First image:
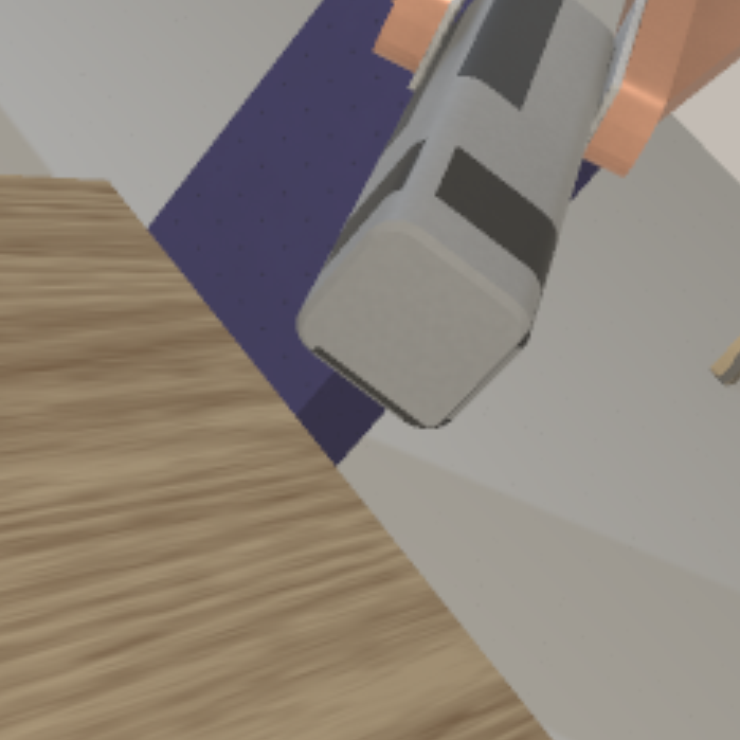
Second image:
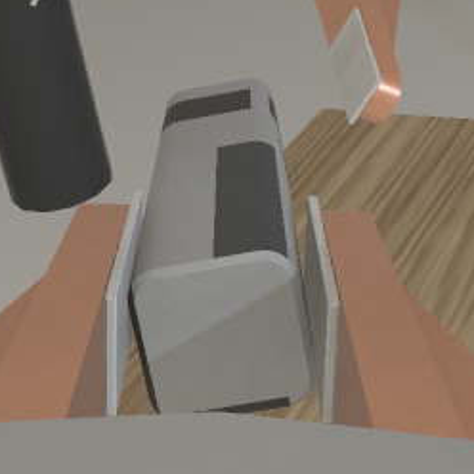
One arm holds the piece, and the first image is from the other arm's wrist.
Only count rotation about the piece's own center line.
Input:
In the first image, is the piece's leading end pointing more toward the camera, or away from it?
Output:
toward

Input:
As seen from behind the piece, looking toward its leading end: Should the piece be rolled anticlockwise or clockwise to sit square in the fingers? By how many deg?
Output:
12° clockwise

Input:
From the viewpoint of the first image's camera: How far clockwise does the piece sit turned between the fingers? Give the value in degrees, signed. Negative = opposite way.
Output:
+12
